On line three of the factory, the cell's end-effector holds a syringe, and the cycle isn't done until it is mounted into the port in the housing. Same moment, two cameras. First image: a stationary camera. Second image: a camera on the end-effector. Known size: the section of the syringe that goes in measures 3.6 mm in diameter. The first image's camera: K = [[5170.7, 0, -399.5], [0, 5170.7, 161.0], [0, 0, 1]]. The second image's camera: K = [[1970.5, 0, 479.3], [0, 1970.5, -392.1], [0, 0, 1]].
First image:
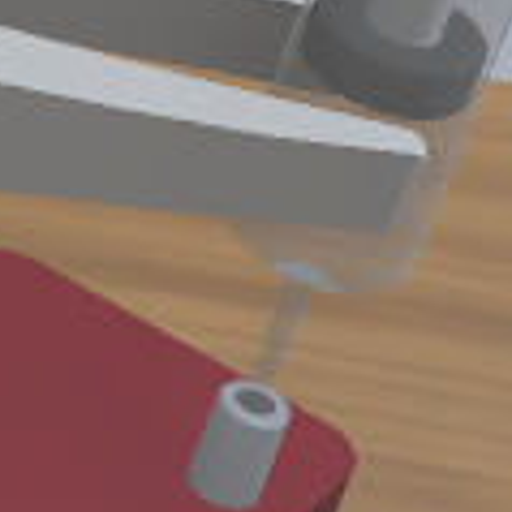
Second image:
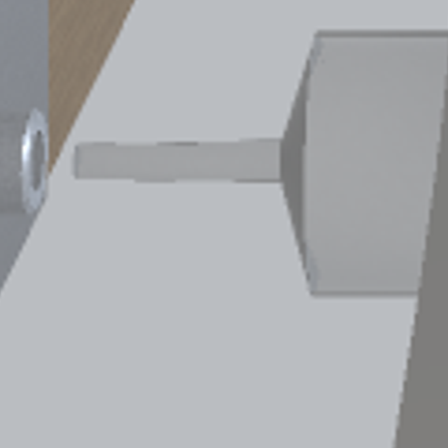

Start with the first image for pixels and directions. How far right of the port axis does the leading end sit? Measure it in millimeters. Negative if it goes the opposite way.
-0.2
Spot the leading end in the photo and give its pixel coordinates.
[263, 378]
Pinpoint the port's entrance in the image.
[255, 402]
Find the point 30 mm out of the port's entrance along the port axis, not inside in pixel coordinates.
[336, 196]
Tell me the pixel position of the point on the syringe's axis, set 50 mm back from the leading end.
[400, 27]
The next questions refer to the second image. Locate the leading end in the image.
[76, 161]
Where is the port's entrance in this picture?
[37, 161]
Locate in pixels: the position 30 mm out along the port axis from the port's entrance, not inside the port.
[381, 161]
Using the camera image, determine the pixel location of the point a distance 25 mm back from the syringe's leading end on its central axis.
[363, 161]
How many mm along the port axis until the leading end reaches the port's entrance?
3.4 mm
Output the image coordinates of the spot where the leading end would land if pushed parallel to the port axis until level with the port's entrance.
[37, 161]
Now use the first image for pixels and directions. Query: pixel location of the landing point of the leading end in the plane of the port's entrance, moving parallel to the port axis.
[254, 401]
